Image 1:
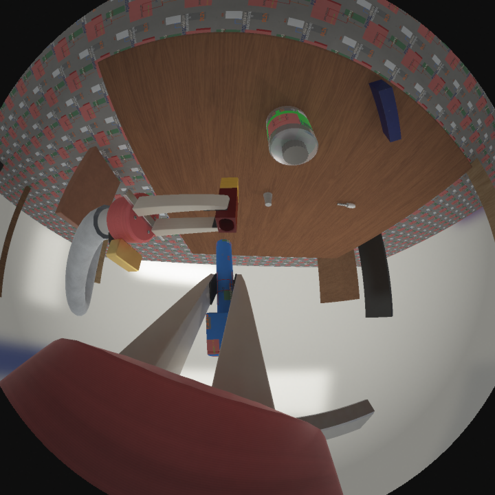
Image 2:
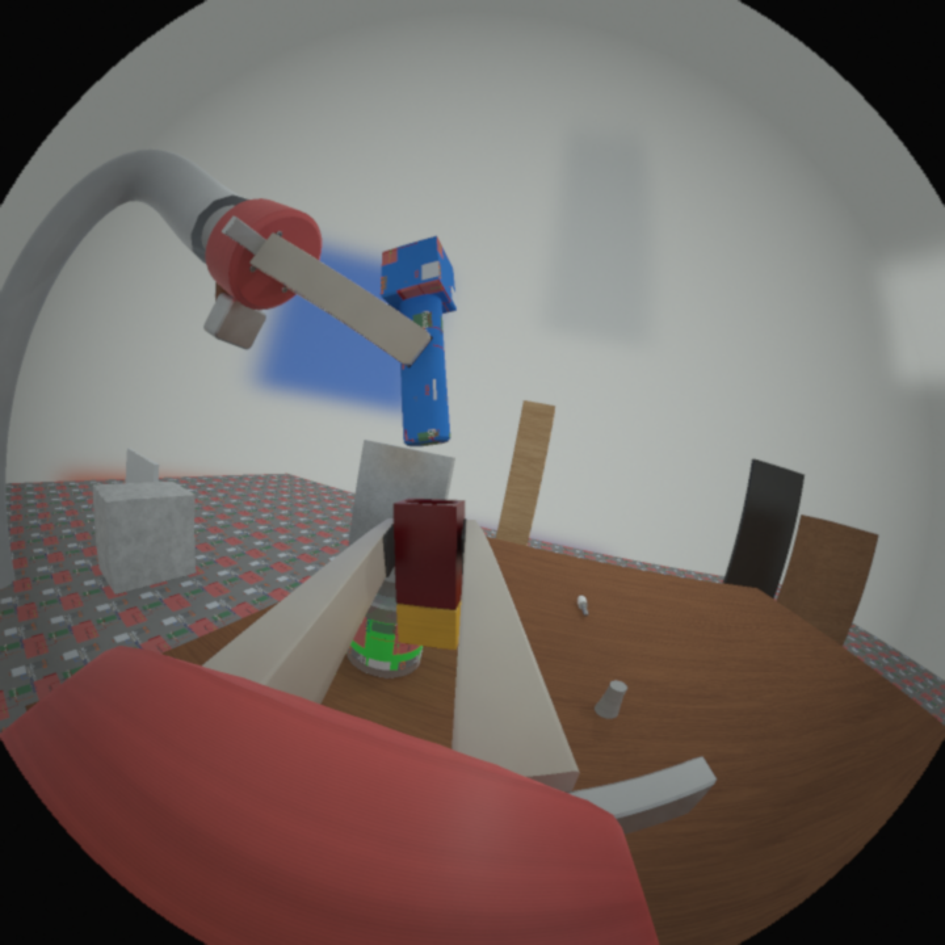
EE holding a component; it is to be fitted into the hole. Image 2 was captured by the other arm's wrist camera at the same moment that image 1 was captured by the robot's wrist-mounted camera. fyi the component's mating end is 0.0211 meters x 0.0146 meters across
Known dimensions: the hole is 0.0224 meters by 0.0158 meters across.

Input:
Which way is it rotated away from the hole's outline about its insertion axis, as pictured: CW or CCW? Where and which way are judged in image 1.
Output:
CW

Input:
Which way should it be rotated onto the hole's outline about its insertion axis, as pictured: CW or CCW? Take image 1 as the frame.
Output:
CCW

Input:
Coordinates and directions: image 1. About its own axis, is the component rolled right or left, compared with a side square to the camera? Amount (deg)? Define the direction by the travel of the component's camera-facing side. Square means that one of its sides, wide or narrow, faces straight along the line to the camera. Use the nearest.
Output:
left, 0.9 degrees

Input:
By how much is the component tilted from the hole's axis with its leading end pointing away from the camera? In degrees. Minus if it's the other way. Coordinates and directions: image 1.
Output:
7.8

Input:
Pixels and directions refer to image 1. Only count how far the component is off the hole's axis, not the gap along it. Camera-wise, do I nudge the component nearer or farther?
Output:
farther

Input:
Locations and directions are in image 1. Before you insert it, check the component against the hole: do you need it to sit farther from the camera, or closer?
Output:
Farther

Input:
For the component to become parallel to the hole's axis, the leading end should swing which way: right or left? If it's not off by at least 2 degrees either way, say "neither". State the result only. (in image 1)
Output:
right

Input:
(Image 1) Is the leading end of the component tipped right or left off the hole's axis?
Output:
left

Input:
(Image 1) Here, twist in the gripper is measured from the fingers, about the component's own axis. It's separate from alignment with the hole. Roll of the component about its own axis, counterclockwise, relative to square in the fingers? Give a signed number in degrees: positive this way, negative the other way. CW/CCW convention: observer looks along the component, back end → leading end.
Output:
-4.1
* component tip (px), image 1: [223, 245]
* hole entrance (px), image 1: [226, 225]
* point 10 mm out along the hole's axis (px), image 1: [225, 233]
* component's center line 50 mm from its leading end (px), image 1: [225, 292]
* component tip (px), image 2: [427, 443]
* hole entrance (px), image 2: [430, 501]
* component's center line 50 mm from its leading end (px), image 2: [421, 340]
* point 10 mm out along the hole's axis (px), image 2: [430, 478]
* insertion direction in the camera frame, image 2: [-0.02, 1.00, 0.04]
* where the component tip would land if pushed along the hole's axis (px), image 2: [426, 501]
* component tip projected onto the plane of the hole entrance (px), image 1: [225, 224]
